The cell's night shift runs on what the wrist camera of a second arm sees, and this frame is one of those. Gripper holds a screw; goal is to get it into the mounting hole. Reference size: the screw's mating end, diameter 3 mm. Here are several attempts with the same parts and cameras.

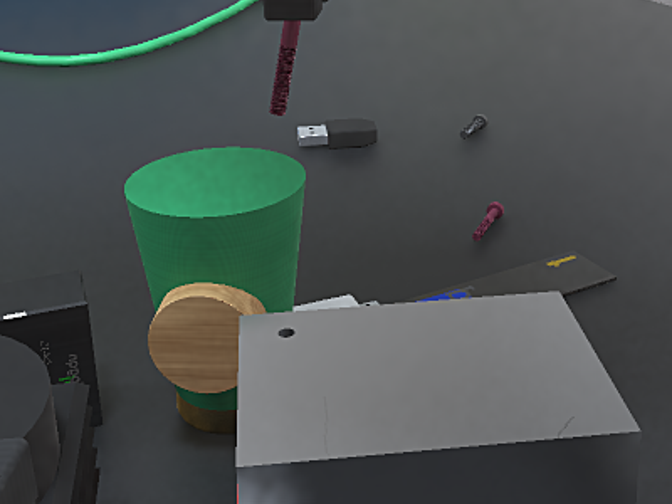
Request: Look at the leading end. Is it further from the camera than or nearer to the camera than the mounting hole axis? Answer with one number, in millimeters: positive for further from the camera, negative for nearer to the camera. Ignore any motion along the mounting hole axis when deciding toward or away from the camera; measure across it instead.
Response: -2.0

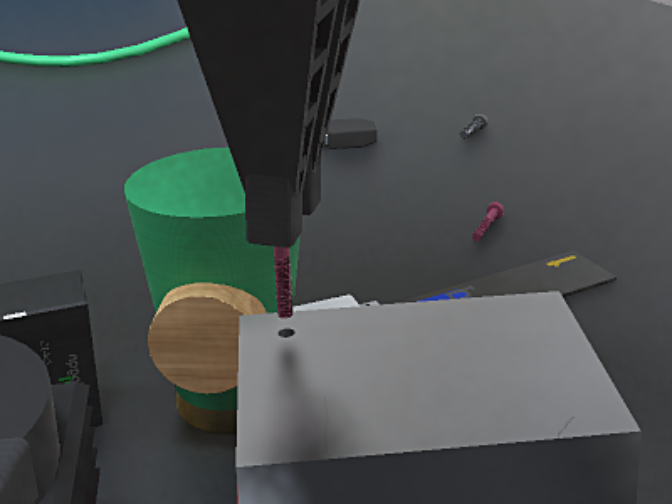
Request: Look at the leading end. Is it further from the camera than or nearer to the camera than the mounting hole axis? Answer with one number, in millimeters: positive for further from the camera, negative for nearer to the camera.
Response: 0.0

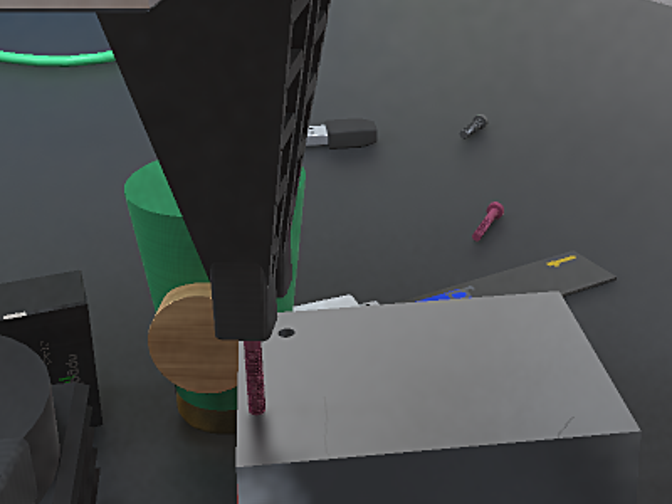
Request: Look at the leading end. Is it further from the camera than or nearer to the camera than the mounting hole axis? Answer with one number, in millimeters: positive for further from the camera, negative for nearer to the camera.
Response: -24.5

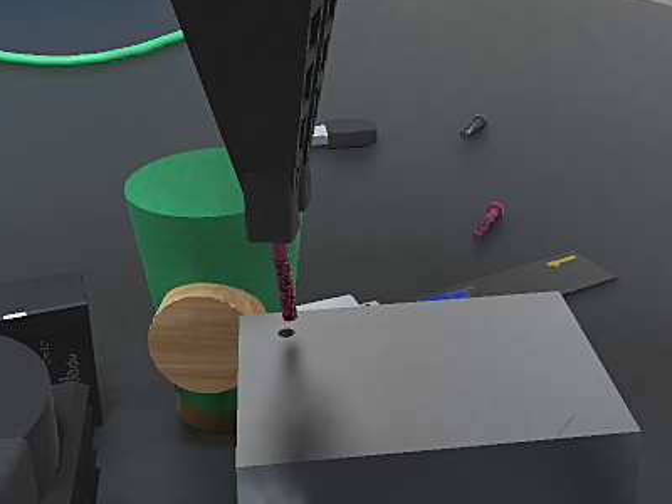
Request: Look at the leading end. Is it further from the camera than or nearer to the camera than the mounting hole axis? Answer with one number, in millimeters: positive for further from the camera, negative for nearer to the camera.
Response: -0.2

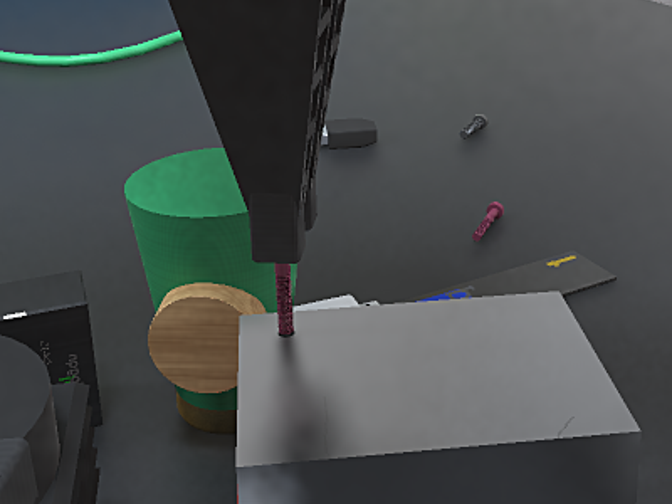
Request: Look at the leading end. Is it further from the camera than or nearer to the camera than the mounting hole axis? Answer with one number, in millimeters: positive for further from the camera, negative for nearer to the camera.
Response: 0.0

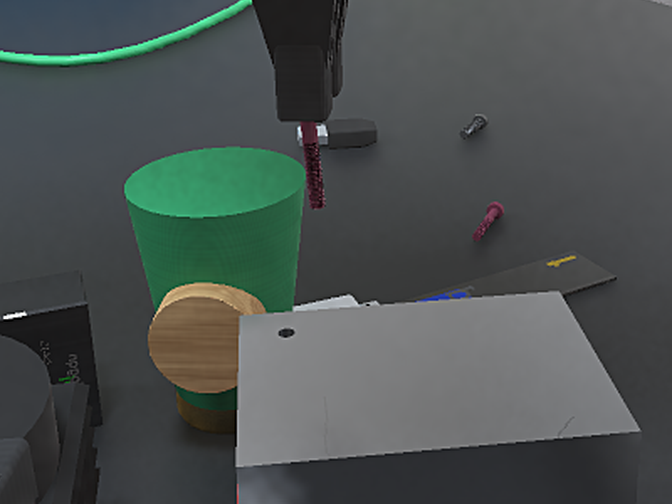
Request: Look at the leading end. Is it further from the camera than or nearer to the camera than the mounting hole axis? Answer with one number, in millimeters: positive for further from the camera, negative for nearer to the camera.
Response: -1.5

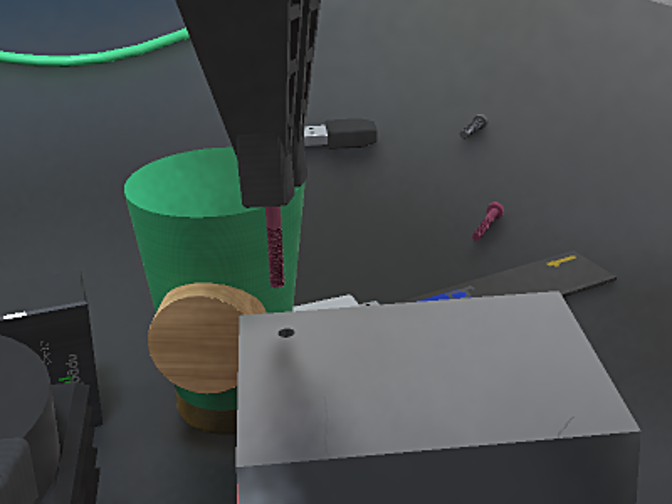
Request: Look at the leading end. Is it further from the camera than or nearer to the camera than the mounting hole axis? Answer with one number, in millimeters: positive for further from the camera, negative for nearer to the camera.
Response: +6.7
